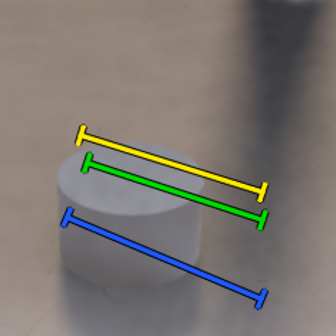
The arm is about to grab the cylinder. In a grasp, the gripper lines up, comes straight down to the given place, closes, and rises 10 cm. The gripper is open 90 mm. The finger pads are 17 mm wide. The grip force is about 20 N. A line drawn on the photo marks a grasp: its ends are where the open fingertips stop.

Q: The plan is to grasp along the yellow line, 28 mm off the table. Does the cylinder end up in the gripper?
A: No.
